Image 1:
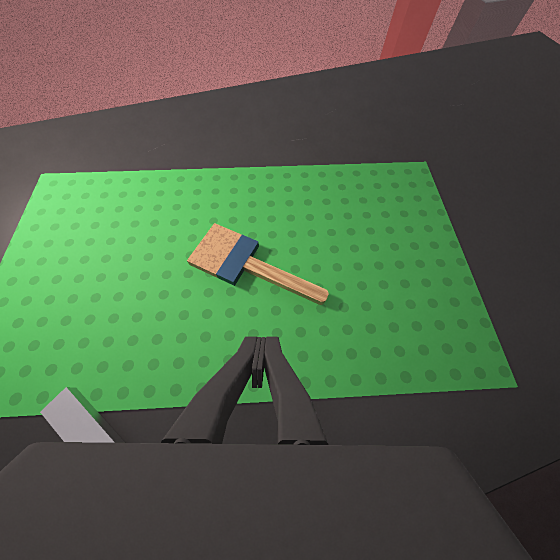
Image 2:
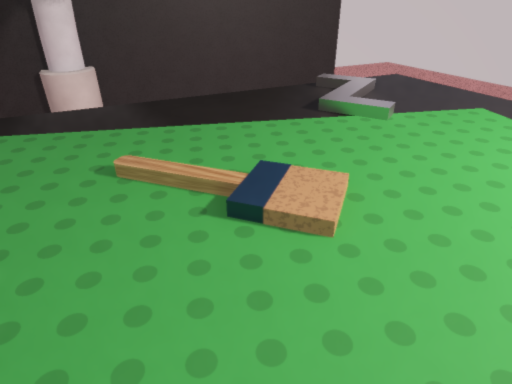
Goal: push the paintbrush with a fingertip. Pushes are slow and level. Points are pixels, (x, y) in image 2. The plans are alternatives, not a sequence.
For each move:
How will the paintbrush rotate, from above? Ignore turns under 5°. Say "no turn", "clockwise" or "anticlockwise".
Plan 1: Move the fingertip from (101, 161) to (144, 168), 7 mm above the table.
no turn
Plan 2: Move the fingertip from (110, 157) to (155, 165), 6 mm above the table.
no turn
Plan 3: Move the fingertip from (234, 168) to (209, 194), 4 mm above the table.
anticlockwise
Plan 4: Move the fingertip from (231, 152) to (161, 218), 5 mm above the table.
anticlockwise
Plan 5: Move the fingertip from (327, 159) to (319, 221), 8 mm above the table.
clockwise
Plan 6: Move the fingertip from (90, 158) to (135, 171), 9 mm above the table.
no turn
